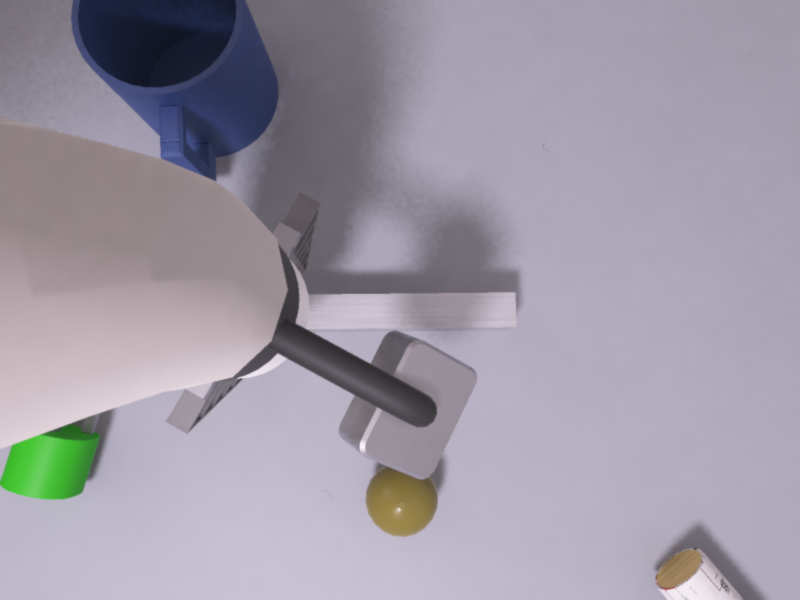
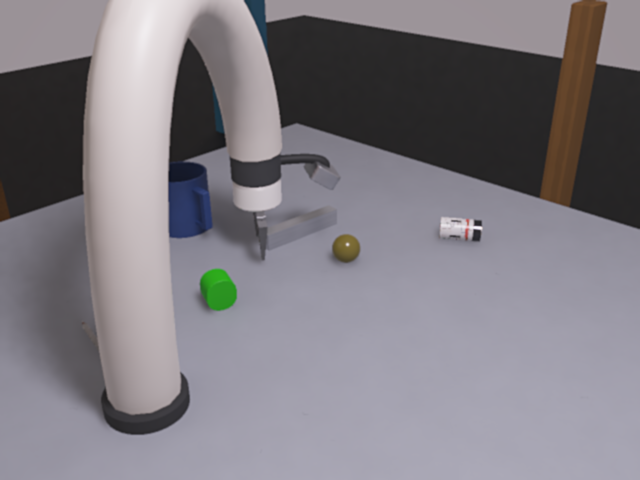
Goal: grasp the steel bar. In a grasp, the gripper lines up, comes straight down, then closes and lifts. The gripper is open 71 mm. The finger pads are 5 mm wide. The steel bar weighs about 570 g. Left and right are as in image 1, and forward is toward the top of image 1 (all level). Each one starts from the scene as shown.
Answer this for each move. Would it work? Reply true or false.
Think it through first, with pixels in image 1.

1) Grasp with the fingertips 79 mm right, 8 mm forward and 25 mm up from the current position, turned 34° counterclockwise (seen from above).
Open fingertips: (394, 243) and (406, 365)
Their height above the table: 32 mm
Way in: clear.
Between the pads: nothing. They close 5 mm short of it.
Answer: false

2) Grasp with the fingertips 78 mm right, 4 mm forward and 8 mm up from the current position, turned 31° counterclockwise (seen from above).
Open fingertips: (396, 255) and (402, 372)
Their height above the table: 15 mm
Way in: clear.
The fingers overlap it by 11 mm from their tips.
Width at the pads: 20 mm
Once gripped, the pads press on it head-on.
Weight: about 570 g
Center of mass: (399, 313), 1 mm horizontally from the middle of where it's gripped
The pads can hold that.
Answer: true
